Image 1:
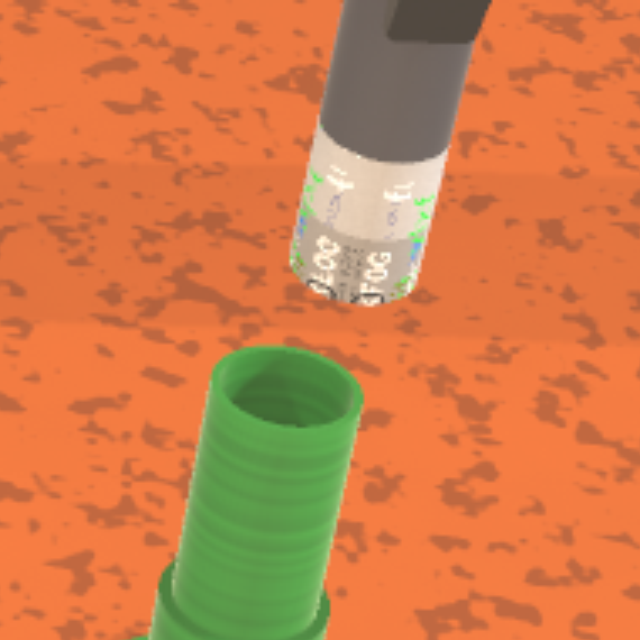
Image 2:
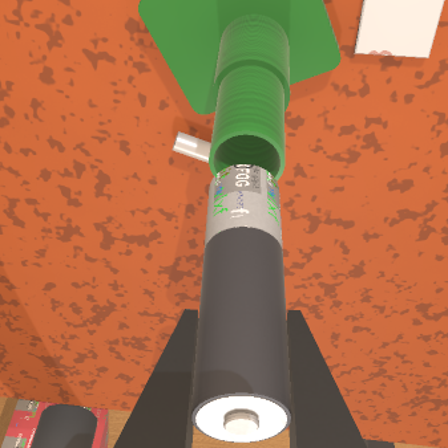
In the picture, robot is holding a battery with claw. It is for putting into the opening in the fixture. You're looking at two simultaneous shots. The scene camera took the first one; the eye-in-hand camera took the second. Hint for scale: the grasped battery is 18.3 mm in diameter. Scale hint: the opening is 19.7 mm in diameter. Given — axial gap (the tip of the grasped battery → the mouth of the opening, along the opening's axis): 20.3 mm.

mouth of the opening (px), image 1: [287, 388]
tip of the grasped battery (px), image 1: [352, 269]
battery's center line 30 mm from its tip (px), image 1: [394, 84]
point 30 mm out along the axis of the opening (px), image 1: [323, 208]
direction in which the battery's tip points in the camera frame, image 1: [-0.11, 0.73, 0.67]
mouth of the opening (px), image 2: [246, 162]
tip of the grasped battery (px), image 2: [244, 191]
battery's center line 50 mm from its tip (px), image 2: [242, 351]
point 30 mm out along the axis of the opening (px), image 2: [242, 233]
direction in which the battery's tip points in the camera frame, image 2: [-0.01, -0.69, 0.72]
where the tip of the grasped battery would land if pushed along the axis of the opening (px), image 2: [247, 146]
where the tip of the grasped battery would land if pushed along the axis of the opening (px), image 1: [327, 389]
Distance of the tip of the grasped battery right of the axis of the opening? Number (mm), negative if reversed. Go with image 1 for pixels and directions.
+5.7
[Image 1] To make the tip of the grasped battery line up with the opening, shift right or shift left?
left
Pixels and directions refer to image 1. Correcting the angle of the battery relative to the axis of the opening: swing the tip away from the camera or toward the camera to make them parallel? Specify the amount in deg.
toward, 2°
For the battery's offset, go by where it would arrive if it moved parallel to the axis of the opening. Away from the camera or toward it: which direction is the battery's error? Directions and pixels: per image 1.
Away from the camera.
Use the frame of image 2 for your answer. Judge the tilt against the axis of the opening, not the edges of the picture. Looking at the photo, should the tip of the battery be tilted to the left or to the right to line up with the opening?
To the right.
